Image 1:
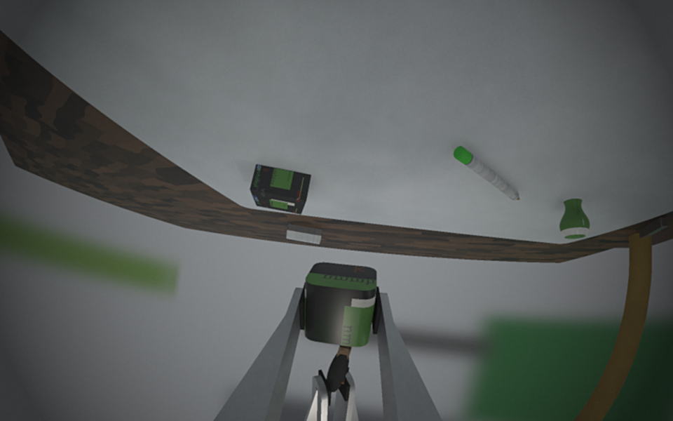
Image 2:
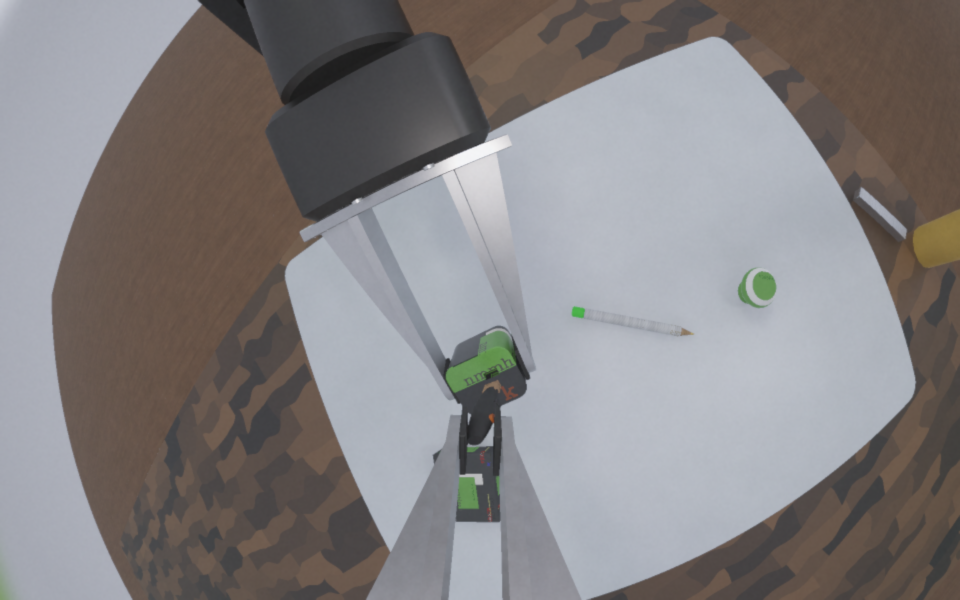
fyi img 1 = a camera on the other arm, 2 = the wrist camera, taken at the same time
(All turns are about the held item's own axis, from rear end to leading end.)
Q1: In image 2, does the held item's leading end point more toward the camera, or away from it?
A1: Away

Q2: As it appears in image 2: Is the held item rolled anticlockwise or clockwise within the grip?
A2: Anticlockwise

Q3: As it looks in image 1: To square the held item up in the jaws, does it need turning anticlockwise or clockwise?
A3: Anticlockwise
